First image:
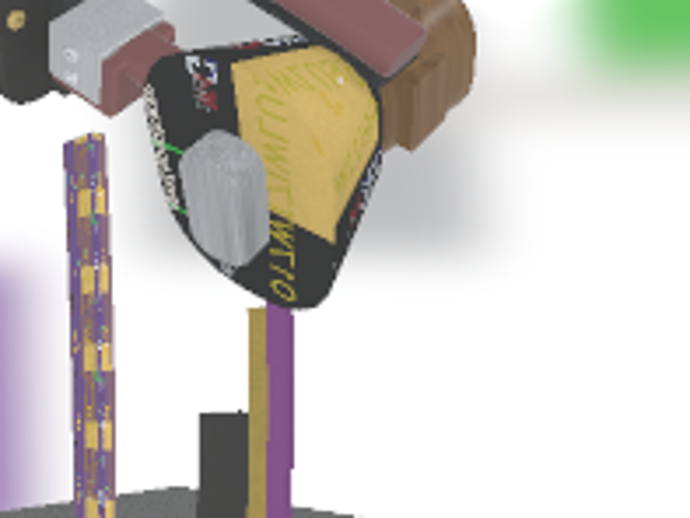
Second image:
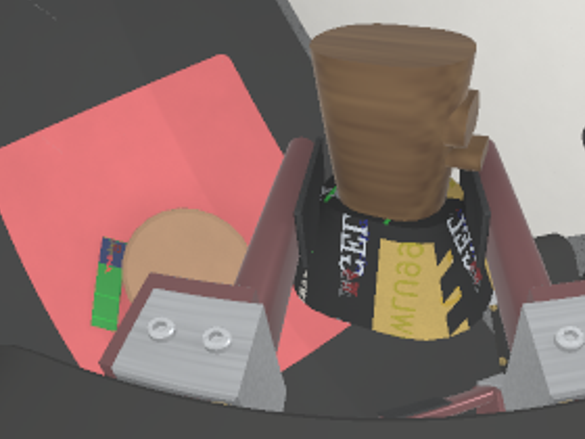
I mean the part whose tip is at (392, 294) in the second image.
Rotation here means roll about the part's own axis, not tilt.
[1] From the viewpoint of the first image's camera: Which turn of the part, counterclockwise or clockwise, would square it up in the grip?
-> clockwise

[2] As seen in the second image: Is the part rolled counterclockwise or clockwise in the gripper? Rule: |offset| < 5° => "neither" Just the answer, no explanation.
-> clockwise

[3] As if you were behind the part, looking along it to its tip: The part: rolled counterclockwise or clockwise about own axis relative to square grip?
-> clockwise

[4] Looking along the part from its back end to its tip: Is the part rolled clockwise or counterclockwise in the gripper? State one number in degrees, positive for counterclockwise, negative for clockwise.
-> -19
